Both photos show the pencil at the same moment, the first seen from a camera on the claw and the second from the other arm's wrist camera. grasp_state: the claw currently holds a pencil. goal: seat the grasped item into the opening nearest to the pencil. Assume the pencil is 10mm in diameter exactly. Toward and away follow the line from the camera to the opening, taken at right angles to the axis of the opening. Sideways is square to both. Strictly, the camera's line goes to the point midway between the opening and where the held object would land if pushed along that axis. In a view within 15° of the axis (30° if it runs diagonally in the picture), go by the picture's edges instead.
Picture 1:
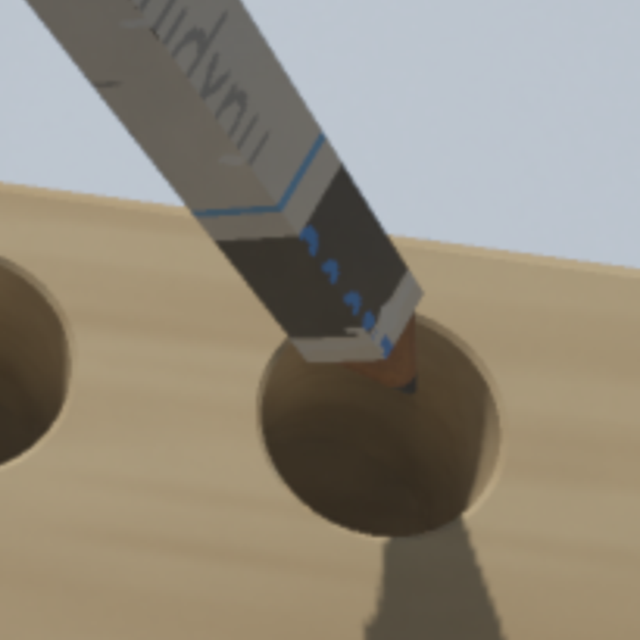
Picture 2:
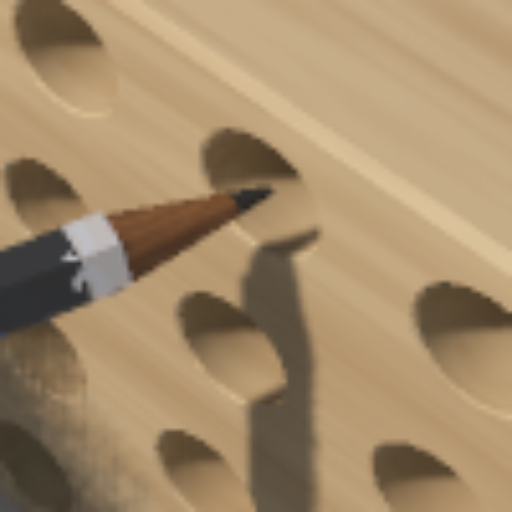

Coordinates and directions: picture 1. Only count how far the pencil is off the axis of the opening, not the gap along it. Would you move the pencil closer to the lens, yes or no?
Yes
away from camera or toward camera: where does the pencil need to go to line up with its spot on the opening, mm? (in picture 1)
toward camera, 3.1 mm
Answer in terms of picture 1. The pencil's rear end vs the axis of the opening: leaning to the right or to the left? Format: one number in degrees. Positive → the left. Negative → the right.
18
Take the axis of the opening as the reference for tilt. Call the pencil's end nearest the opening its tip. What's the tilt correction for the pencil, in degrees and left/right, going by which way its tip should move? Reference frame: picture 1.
18° left
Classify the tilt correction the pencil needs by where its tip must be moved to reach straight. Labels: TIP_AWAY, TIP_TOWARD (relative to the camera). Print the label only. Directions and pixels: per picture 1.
TIP_TOWARD
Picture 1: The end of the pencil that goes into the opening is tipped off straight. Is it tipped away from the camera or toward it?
away
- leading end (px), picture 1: (410, 387)
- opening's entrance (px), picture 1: (381, 420)
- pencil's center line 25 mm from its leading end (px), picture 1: (328, 270)
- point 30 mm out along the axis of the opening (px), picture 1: (467, 249)
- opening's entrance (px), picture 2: (258, 194)
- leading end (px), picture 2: (271, 190)
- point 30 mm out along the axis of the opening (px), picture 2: (78, 341)
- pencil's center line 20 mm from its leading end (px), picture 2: (110, 252)
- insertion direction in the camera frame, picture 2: [0.75, -0.51, 0.42]
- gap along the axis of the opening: 0.3 mm
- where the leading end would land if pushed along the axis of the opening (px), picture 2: (273, 188)
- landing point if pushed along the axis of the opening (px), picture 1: (409, 389)
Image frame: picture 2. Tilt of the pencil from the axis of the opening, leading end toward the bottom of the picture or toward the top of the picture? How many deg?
17° down
